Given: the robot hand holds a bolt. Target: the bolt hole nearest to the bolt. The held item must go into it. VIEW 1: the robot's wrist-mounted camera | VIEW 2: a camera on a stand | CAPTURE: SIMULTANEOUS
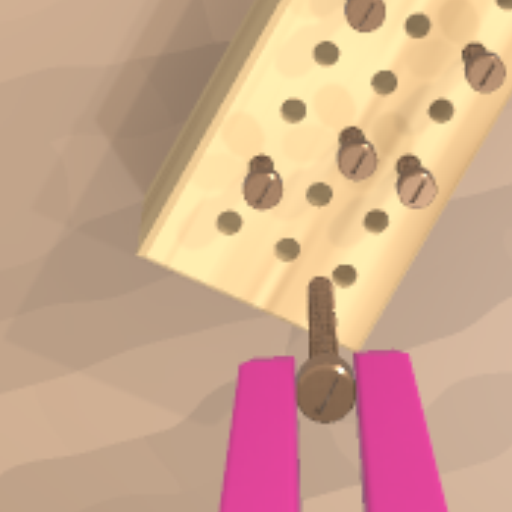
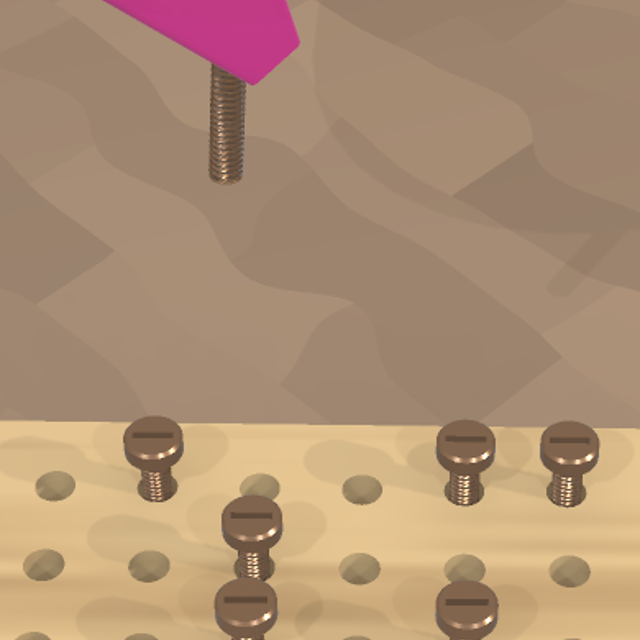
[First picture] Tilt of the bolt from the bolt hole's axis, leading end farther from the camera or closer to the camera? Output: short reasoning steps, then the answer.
If it were straight, the bolt would be seen about 33° from end-on
It's seen about 27° from end-on
Its rear end leans 33 - 27 = 6° closer to the camera, so its leading end points farther from the camera
Answer: farther
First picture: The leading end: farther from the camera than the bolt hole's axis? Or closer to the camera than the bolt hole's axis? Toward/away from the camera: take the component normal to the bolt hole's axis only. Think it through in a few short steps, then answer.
The first picture: leading end at [320, 288], bolt hole at [293, 110]
The second picture: leading end at [225, 175], bolt hole at [259, 488]
Let g be the gap along the axis, d the offset away from the first picture's camera, and s the offset to the right in the first picture
s ≈ -0.2 mm
In the first picture it looks 19.2 mm out along the axis: 0.42 g + 0.91 d = 19.2
In the second picture it looks 27.0 mm out along the axis: 0.66 g - 0.4 d - 0.63 s = 27.0
Solving: g = 41.8 mm, d = 1.8 mm
Answer: farther
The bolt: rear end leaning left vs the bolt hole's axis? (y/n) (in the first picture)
yes
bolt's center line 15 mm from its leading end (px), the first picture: [324, 364]
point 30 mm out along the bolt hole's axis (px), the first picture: [311, 218]
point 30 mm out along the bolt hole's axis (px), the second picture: [248, 266]
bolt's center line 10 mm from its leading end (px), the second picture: [228, 78]
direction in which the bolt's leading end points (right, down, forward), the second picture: [-0.08, 0.78, 0.62]
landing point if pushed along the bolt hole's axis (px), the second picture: [243, 495]
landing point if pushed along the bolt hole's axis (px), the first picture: [293, 121]
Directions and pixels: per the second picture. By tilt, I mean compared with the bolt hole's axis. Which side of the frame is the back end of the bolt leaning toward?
Right
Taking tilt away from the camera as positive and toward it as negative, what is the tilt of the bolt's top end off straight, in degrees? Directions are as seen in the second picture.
+6°
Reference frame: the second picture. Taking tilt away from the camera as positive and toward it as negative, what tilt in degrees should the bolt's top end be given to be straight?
-6°
